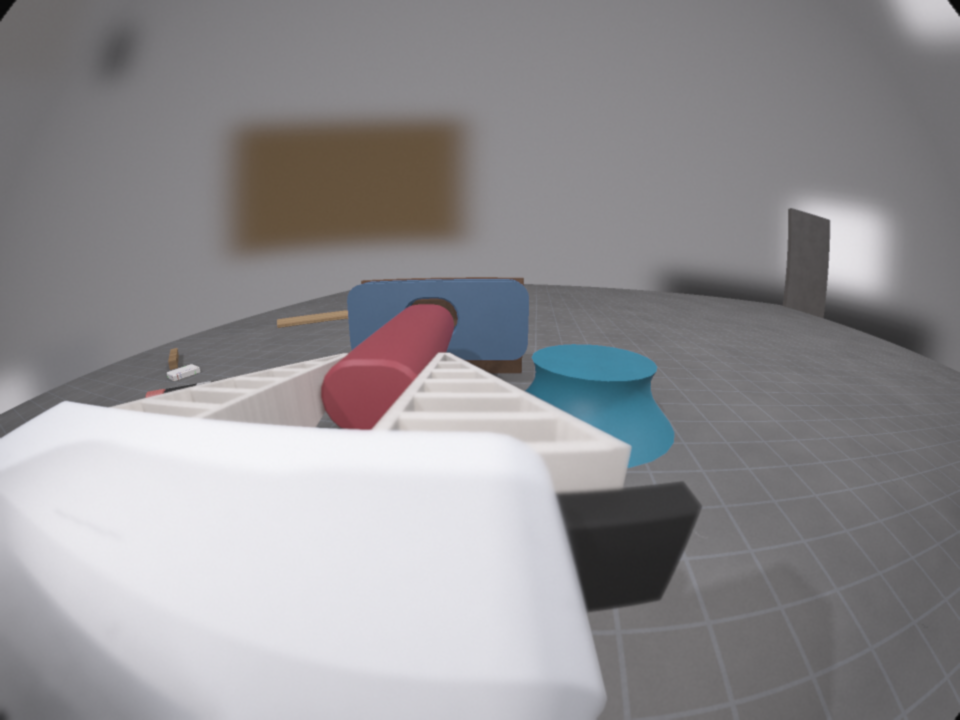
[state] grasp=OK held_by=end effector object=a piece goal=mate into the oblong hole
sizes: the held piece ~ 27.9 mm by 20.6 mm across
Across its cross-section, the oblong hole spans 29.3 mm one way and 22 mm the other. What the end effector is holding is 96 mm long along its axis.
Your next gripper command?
It's lined up and straight, so push it straight in.
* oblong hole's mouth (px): [430, 319]
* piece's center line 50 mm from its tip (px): [406, 351]
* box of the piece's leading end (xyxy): [400, 306, 451, 343]
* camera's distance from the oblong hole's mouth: 19.9 cm
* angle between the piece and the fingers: 1 deg
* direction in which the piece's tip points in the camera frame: [0.00, -0.30, 0.96]
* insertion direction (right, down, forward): [0.00, -0.30, 0.96]
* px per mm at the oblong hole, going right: 1.8
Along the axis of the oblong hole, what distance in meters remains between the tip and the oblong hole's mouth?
Hard to tell when looking along the axis: about 0.0040 to 0.0250 m. A side view would help.
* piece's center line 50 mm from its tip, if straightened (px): [405, 351]
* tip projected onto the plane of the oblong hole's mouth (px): [430, 318]
